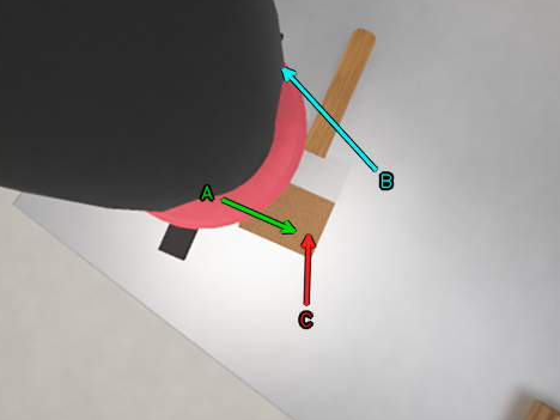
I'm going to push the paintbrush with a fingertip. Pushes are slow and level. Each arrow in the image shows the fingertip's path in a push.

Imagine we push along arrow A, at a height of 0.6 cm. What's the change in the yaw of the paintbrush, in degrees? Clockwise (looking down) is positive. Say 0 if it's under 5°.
-24
